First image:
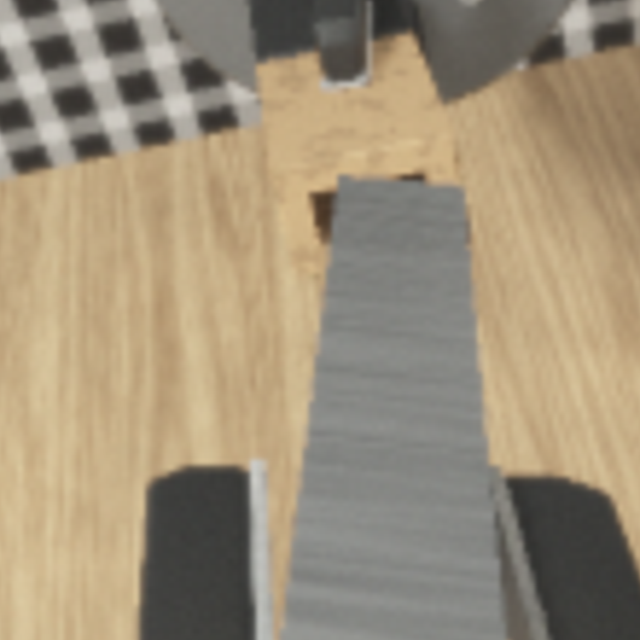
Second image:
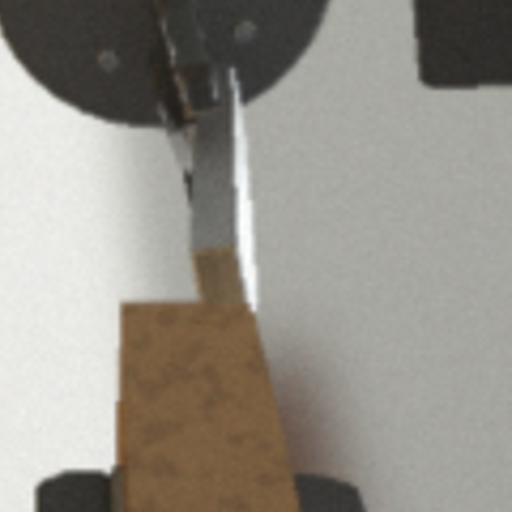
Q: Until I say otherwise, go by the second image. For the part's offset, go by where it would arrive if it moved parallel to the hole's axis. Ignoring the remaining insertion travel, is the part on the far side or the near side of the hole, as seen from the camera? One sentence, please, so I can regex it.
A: It is on the near side.
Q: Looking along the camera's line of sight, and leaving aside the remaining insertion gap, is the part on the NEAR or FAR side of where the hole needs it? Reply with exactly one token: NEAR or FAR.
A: NEAR
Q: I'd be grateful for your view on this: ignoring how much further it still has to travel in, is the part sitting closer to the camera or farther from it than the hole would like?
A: closer
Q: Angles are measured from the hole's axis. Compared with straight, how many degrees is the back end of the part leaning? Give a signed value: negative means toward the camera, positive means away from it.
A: +9.0°
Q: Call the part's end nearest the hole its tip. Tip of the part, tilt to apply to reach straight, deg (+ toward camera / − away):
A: -9.0°
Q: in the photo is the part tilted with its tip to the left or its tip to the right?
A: left
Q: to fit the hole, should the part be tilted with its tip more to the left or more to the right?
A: right
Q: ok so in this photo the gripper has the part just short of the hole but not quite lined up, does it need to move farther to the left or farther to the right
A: farther to the left
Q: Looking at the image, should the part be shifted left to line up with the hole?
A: Yes
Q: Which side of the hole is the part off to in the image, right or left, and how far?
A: Right, 5.7 mm
